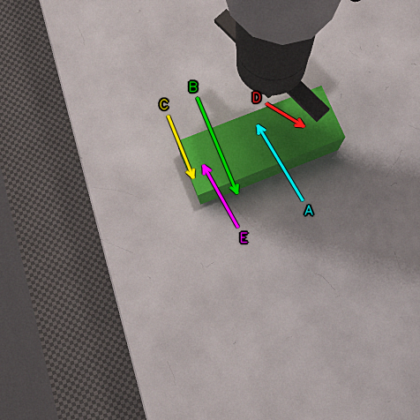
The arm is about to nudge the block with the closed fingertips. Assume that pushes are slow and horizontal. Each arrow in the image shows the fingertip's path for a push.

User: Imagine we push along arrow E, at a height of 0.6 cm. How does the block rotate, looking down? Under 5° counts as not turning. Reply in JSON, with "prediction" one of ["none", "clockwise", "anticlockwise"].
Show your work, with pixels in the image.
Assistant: The push goes from [237, 226] to [203, 166].
In the image, it goes mostly up.
The center of mass is at [260, 145]. Projected to the push's height, it's at [259, 150].
The push's line passes left of the center of mass.
Pushing up, left of the center of mass, turns it clockwise.
Answer: {"prediction": "clockwise"}
